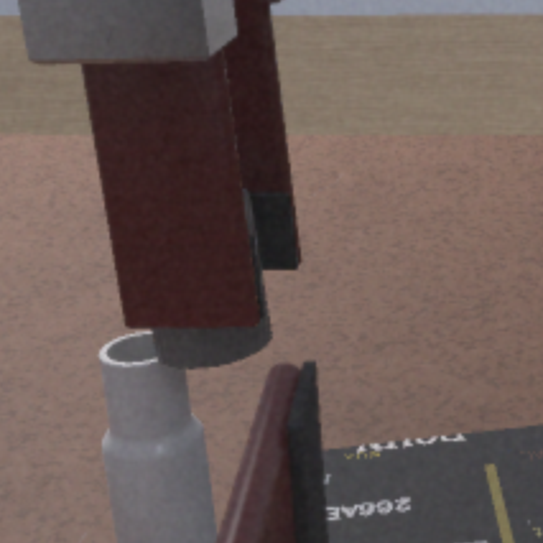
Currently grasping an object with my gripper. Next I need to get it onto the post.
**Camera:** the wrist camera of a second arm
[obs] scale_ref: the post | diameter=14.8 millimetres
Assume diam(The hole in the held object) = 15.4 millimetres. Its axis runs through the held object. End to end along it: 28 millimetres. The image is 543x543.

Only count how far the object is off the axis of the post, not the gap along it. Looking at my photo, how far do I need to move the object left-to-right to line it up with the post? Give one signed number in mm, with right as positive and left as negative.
-13 mm

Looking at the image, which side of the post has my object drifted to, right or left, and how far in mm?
Right, 13 mm

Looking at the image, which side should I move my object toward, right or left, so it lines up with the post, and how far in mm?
Left, 13 mm

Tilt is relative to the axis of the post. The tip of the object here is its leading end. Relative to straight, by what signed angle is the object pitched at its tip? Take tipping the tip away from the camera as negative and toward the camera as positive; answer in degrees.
+3°

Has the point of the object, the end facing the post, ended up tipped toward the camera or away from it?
Toward the camera

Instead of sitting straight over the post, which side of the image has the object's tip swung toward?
Right

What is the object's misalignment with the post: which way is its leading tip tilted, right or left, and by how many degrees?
Right, 3 degrees

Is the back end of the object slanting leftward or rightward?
It slants leftward.

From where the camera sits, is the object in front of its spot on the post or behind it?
in front

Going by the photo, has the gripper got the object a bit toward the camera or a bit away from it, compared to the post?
A bit toward the camera, 6 mm.

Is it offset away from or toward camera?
Toward
